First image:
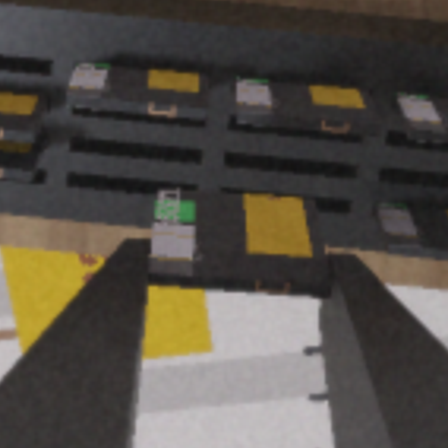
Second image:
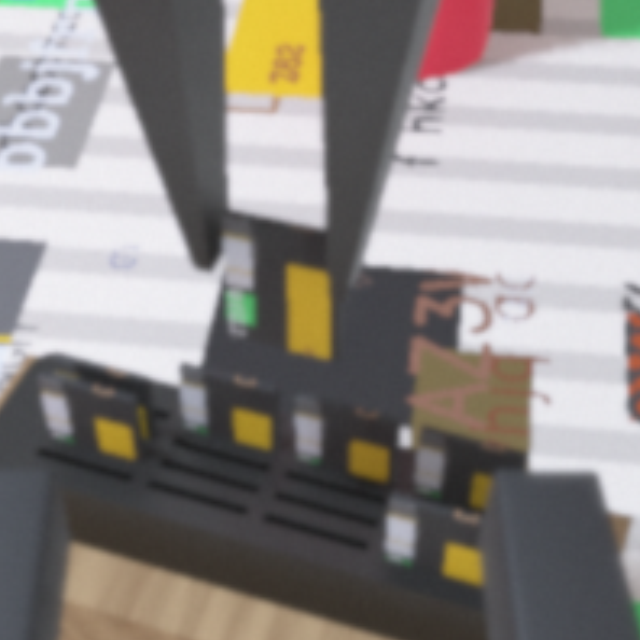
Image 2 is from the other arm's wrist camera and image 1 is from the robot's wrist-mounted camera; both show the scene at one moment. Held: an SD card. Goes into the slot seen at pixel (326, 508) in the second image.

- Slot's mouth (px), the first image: (290, 165)
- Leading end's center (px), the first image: (235, 199)
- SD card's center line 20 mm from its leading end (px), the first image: (237, 250)
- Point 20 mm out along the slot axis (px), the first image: (297, 204)
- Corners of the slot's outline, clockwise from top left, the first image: (225, 152), (358, 165), (355, 178), (223, 165)
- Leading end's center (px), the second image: (285, 345)
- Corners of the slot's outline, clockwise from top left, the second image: (278, 490), (379, 518), (376, 527), (274, 498)
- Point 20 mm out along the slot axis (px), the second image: (326, 449)
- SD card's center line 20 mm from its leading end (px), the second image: (283, 271)
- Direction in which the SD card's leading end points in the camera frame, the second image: [0.03, 0.63, 0.78]
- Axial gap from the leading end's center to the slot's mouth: 40.2 mm
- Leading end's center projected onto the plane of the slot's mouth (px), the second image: (288, 472)
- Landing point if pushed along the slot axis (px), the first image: (231, 121)
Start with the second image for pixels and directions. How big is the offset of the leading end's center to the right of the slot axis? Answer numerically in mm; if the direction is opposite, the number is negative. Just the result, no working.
-8.6
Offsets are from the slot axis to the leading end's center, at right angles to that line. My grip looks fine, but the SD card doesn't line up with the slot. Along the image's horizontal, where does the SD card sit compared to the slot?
To the left of it.
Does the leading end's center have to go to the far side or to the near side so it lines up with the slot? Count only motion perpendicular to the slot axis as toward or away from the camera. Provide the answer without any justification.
Near side
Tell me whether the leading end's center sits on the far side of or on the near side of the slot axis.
Far side
